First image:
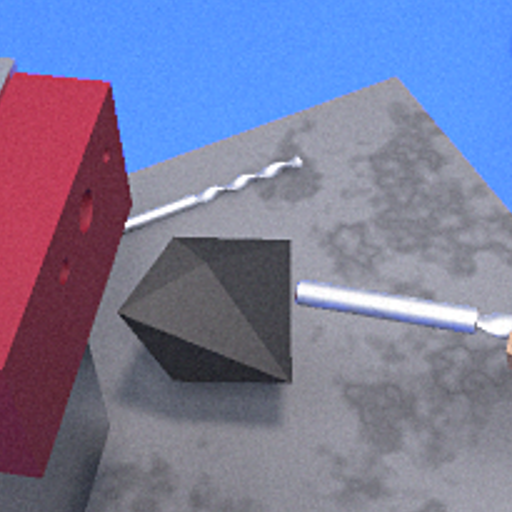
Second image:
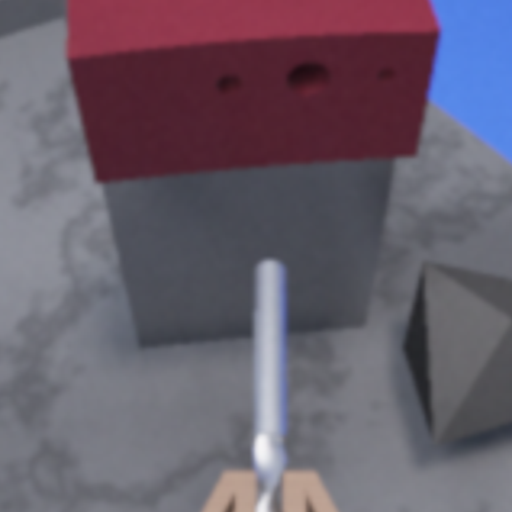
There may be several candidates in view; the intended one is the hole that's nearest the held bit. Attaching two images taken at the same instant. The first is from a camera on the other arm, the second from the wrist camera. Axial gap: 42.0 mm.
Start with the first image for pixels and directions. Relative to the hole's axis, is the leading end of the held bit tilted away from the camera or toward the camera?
Away
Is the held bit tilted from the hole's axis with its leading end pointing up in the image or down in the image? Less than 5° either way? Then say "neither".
neither
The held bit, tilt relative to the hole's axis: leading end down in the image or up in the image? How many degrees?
Up, 2.5°
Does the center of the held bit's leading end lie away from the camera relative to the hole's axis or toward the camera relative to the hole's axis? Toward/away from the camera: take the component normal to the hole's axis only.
Away
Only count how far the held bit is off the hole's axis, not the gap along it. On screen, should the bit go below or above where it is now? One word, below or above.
below
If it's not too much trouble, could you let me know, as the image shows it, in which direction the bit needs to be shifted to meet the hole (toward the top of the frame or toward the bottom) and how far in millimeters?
Toward the bottom of the frame, 1.6 mm
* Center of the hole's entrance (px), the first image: (64, 271)
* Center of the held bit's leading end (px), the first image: (297, 291)
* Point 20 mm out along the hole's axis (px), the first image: (172, 285)
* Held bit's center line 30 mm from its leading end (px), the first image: (467, 319)
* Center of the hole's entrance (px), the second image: (229, 84)
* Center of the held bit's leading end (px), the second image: (270, 267)
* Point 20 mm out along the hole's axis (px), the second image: (239, 163)
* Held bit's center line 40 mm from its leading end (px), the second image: (270, 492)
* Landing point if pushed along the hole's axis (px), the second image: (244, 87)
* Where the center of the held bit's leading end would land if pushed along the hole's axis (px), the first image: (69, 263)
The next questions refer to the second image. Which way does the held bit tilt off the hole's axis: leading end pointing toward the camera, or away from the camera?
Away
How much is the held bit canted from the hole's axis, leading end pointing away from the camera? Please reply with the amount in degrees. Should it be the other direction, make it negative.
+5.0
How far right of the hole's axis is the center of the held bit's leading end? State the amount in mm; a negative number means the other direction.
+2.7
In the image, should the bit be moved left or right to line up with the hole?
Left
